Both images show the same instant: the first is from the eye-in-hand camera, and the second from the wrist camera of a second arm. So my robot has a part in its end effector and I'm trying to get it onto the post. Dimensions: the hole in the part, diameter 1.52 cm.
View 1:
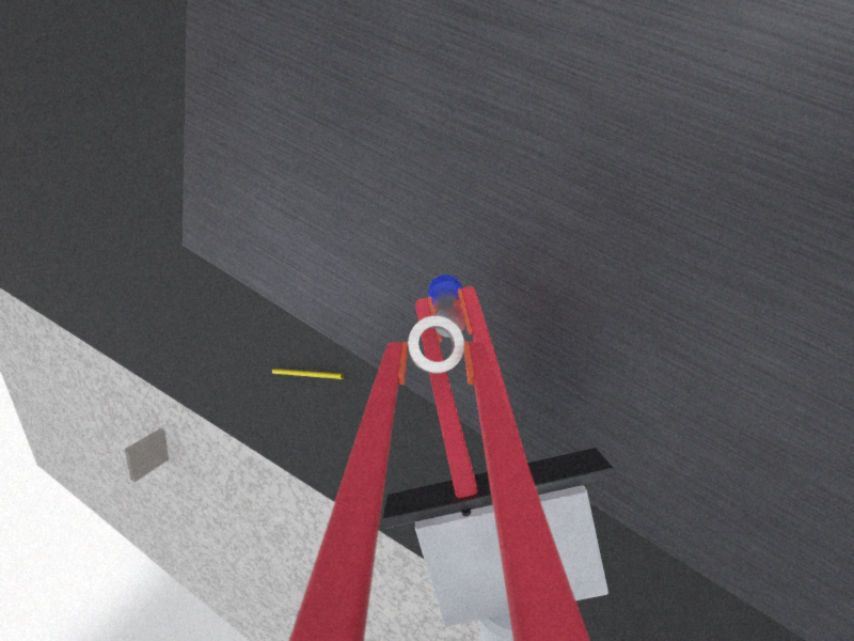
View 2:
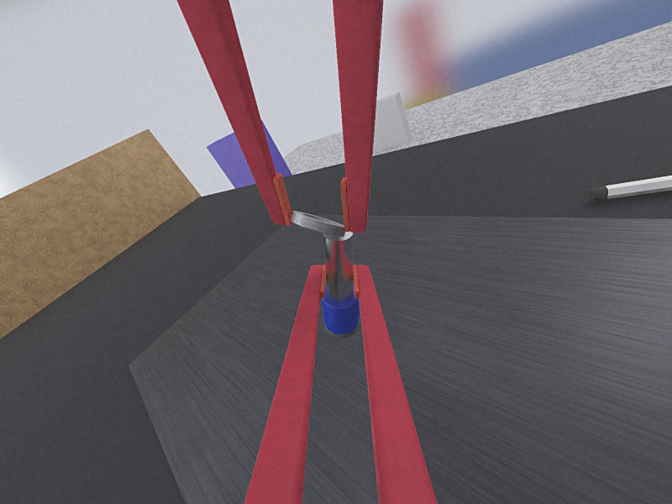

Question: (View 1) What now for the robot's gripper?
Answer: Swing the part's back end 13° left and 30° to the far side, pivoting on its leading end. Shift the part 7.0 mm right and 7.6 mm to the near side. Then guide it straight on.
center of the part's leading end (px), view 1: (434, 345)
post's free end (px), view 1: (449, 322)
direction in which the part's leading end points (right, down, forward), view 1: [-0.18, 0.23, 0.96]
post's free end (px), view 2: (337, 232)
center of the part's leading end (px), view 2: (317, 228)
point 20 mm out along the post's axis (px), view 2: (336, 191)
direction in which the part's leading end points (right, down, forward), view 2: [-0.29, 0.94, 0.17]
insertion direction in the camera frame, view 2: [0.04, 0.80, 0.61]
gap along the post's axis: 6.3 mm
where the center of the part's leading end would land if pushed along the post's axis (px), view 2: (318, 240)
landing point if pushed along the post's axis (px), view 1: (434, 340)
